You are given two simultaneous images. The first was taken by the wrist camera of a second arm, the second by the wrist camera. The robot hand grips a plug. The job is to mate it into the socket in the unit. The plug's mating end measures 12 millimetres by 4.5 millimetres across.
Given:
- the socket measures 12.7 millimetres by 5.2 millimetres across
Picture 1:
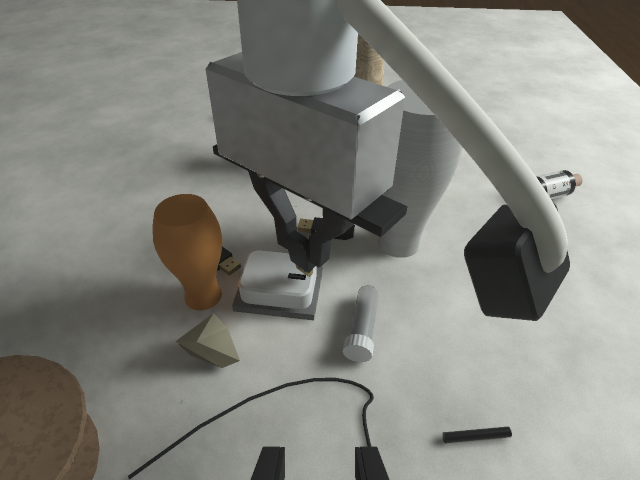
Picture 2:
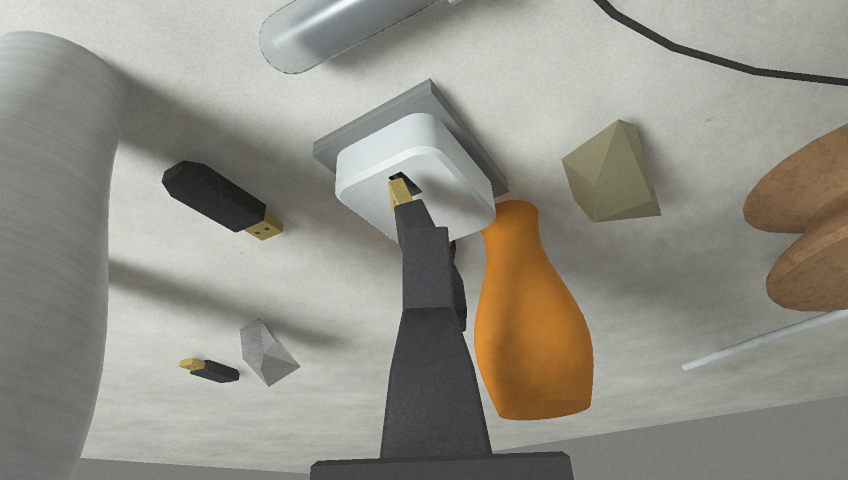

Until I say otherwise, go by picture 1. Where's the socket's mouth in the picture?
[296, 276]
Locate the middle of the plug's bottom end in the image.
[304, 270]
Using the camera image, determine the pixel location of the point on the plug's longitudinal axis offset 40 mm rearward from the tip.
[299, 242]
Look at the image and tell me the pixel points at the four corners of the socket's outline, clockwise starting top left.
[288, 272], [306, 274], [305, 280], [287, 278]
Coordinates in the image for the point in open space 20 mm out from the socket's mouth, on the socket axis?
[296, 256]
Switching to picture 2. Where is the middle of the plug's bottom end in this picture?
[396, 193]
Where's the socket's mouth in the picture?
[405, 184]
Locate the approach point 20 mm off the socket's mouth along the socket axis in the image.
[408, 237]
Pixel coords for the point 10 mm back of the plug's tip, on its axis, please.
[407, 216]
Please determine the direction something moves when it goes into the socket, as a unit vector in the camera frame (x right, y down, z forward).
[-0.06, -0.84, 0.53]
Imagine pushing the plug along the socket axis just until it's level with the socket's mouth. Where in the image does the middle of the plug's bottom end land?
[396, 174]
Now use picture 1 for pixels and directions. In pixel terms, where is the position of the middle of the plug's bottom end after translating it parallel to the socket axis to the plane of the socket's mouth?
[304, 277]
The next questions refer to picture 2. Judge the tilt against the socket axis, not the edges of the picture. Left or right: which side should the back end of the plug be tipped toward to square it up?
Left
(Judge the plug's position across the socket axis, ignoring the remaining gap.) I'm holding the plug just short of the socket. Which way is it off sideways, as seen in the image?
Left.
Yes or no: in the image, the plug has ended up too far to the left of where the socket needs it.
Yes
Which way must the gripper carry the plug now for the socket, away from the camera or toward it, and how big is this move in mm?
Away from the camera, 5.0 mm.
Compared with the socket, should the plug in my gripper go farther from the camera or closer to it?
It should go farther from the camera.
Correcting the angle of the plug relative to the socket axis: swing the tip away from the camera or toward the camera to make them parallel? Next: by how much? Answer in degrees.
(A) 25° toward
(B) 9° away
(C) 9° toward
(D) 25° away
C
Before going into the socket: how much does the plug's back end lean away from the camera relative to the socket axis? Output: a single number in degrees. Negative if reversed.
-9
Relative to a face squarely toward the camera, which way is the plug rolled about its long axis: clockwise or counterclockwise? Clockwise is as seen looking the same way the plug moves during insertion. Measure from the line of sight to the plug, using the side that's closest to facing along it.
Clockwise
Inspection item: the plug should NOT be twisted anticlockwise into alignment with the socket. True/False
False
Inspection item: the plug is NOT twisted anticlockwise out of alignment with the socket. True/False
True
